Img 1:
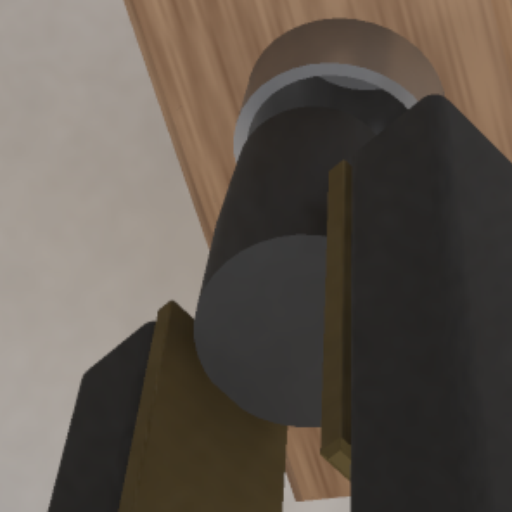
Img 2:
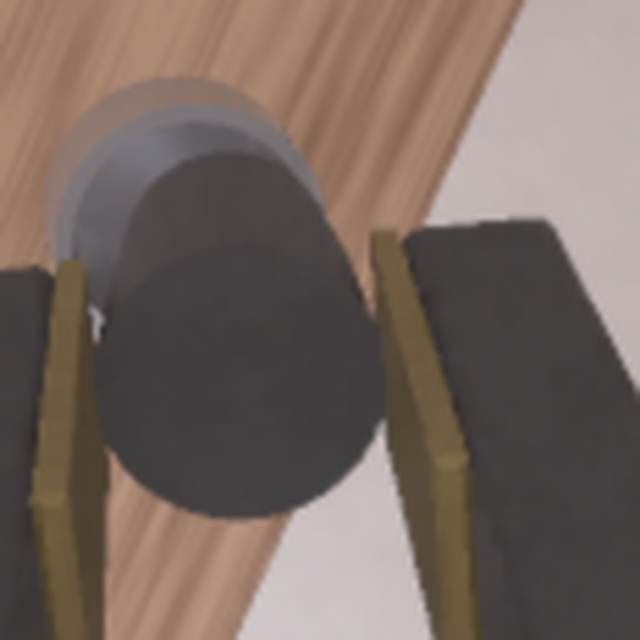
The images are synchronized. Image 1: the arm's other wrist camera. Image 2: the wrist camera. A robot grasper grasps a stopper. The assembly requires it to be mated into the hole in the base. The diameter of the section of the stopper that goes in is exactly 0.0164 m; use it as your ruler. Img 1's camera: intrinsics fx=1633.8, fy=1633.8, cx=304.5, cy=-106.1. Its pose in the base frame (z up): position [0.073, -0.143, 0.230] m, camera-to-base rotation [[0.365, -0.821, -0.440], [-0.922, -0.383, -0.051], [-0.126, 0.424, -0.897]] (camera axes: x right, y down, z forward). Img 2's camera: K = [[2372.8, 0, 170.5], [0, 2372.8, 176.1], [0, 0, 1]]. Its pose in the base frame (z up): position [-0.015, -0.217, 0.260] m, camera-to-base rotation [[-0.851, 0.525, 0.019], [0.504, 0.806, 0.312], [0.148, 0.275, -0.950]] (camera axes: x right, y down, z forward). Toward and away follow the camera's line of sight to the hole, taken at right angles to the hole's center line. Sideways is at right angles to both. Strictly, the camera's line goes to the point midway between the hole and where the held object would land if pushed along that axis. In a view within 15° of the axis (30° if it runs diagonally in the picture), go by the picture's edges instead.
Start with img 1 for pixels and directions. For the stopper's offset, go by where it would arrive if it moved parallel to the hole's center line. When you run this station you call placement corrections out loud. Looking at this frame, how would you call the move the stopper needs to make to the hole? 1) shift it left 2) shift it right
2

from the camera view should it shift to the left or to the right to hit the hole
to the right

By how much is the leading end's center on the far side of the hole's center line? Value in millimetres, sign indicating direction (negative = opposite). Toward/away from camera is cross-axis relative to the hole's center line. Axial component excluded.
1.4

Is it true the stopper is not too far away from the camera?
No

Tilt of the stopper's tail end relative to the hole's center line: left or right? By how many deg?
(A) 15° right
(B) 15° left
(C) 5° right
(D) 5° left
C

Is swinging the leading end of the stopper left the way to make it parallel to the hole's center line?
no

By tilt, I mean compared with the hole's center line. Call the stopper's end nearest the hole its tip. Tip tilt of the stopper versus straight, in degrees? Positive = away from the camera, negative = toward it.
+7°

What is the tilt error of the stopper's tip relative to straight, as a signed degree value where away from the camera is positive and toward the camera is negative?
+7°
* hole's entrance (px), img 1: [336, 153]
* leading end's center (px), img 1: [314, 176]
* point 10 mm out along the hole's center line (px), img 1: [323, 218]
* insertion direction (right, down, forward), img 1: [0.13, -0.42, 0.90]
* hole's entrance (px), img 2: [191, 238]
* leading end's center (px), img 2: [227, 250]
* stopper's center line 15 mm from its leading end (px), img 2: [234, 328]
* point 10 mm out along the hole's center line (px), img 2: [215, 284]
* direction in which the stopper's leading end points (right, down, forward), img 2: [-0.01, -0.30, 0.95]
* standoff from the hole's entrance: 2.3 mm
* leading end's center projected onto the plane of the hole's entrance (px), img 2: [221, 240]
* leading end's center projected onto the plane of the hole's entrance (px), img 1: [317, 161]

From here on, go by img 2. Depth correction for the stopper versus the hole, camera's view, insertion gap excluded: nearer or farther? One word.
nearer

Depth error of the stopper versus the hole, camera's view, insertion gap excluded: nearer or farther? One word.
farther
